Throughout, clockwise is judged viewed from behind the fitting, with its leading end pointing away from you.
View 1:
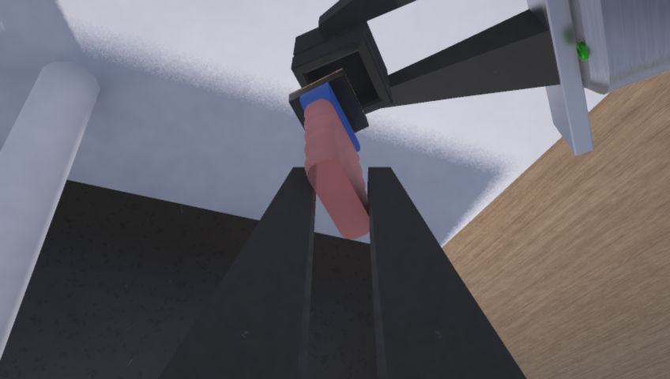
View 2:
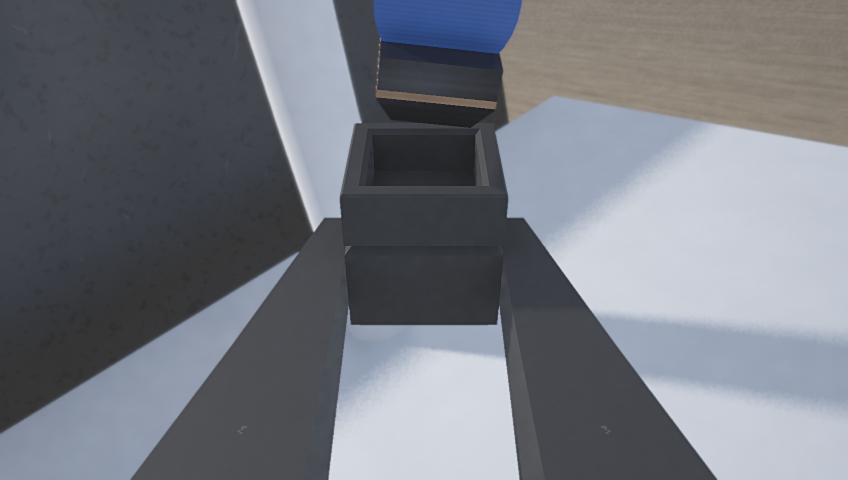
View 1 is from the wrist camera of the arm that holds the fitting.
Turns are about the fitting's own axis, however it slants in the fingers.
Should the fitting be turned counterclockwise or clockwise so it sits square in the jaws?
clockwise
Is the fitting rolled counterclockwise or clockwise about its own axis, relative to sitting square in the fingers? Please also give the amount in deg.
counterclockwise, 26°
